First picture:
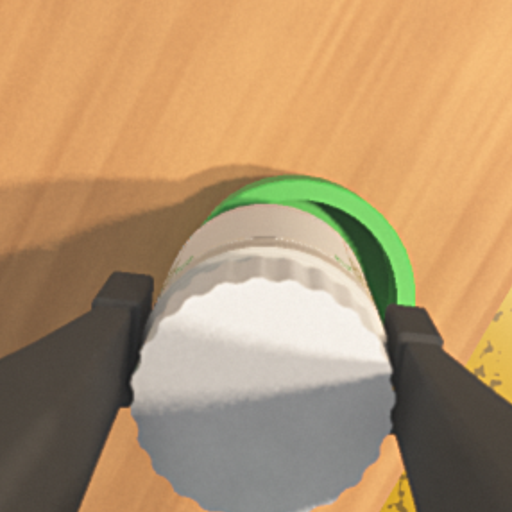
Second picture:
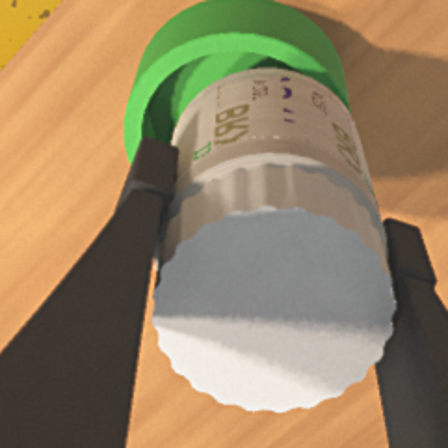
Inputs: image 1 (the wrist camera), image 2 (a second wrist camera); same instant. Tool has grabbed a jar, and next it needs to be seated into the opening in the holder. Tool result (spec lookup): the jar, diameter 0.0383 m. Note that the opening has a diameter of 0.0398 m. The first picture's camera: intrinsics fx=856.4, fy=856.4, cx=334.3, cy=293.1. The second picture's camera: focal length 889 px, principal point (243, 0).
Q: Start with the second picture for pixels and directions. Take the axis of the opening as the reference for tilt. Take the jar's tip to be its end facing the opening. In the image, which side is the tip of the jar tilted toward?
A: Left
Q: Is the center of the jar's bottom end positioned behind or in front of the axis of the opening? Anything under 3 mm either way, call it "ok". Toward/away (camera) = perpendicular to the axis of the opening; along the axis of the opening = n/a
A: ok
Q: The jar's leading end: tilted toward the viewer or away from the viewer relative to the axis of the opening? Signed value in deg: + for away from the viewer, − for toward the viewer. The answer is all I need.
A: +5
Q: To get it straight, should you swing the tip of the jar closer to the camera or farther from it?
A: closer
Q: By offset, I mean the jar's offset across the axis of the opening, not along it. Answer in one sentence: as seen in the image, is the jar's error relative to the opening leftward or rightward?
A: Its error is rightward.
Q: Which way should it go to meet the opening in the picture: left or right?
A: Left
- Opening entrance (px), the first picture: (297, 300)
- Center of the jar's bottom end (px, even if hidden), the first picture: (267, 299)
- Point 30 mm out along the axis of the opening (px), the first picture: (304, 336)
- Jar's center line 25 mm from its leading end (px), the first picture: (265, 342)
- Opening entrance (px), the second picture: (237, 138)
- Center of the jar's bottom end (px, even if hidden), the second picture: (265, 151)
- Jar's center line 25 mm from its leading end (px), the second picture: (268, 218)
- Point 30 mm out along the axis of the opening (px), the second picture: (231, 231)
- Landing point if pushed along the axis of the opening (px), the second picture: (265, 147)
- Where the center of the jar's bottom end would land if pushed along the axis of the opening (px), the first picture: (267, 297)
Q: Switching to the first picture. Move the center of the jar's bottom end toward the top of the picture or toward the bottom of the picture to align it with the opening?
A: Down
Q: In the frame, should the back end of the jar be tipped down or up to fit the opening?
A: up
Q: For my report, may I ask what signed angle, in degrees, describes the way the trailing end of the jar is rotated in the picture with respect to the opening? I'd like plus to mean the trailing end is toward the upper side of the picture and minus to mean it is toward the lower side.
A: -5°
